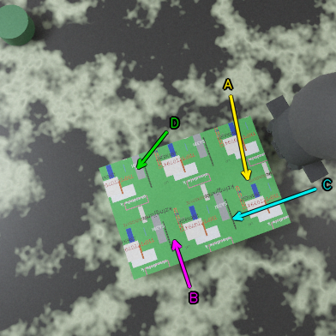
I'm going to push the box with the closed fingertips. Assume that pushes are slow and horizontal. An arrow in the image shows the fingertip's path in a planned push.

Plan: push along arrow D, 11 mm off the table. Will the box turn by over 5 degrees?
Yes.
